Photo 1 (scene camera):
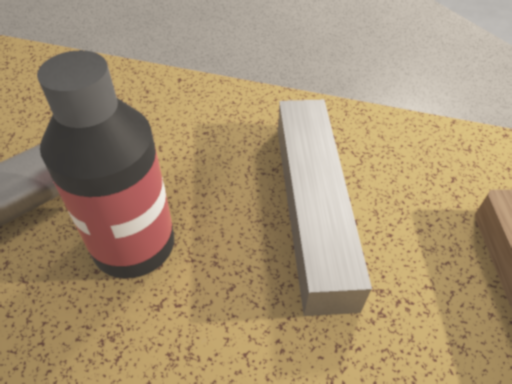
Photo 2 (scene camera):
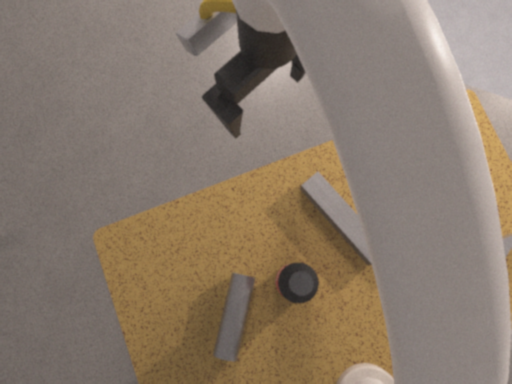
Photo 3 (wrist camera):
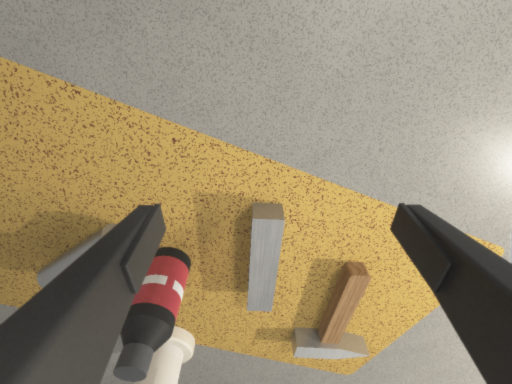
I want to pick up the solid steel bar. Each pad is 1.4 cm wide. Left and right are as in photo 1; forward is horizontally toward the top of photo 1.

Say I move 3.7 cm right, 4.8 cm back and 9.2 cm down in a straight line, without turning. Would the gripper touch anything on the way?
No
